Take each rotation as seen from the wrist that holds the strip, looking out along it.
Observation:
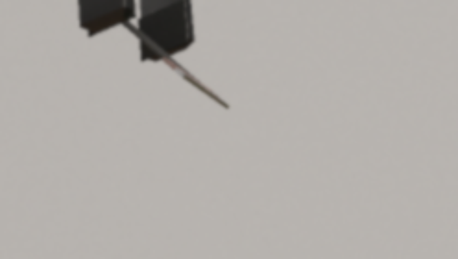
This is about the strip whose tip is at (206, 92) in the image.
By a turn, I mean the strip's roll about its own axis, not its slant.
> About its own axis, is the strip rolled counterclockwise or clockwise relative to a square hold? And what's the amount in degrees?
7° counterclockwise

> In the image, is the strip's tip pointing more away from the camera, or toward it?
toward

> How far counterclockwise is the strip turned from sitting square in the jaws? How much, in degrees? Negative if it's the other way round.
7
